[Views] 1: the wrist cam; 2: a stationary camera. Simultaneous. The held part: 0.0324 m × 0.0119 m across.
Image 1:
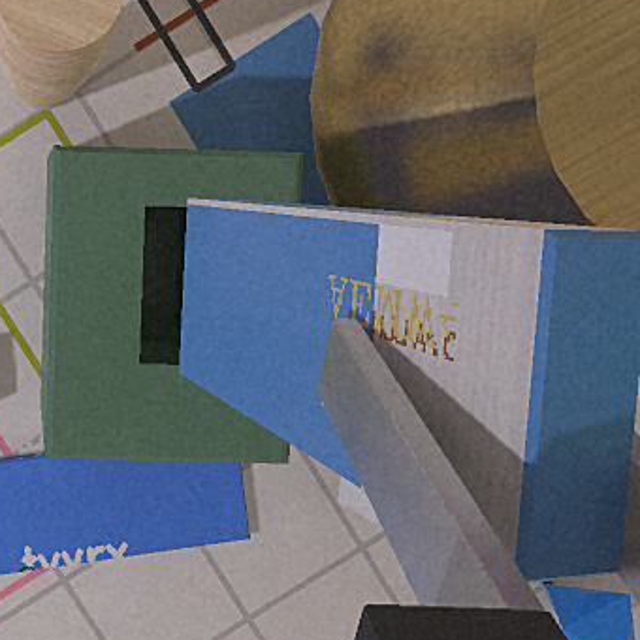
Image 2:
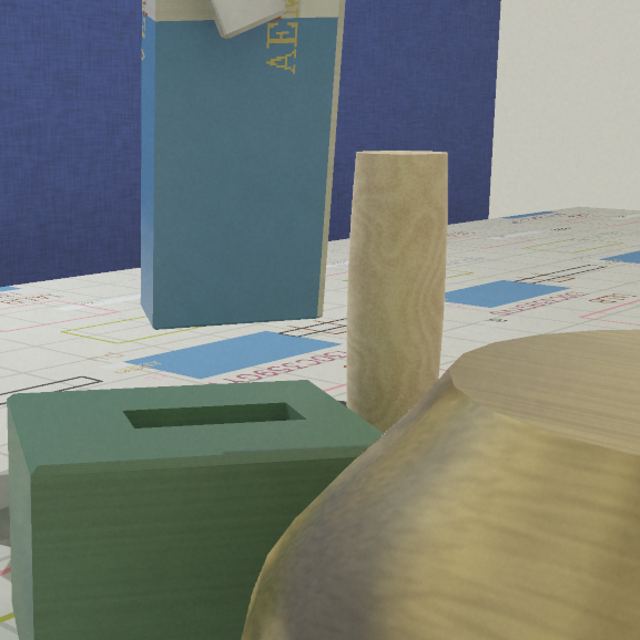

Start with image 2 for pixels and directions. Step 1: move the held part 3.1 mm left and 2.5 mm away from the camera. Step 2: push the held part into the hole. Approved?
No. Swing the held part's rear end 12° away from the camera, pivoting on its tip. Then make that move, and push it straight in.
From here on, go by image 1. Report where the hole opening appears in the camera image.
[173, 286]
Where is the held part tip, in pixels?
[211, 286]
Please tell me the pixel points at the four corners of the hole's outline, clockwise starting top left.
[144, 205], [206, 207], [200, 365], [139, 364]
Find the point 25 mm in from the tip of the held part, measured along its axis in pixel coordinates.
[281, 309]
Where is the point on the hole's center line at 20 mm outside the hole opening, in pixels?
[193, 297]
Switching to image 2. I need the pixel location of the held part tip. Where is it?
[230, 313]
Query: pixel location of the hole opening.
[213, 414]
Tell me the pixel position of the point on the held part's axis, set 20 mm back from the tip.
[234, 212]
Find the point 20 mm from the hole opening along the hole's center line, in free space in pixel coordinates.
[214, 314]
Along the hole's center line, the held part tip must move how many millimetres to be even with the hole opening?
20.6 mm
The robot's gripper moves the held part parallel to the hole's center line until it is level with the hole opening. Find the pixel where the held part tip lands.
[229, 418]
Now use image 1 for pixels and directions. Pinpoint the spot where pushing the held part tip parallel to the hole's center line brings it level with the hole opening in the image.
[188, 275]
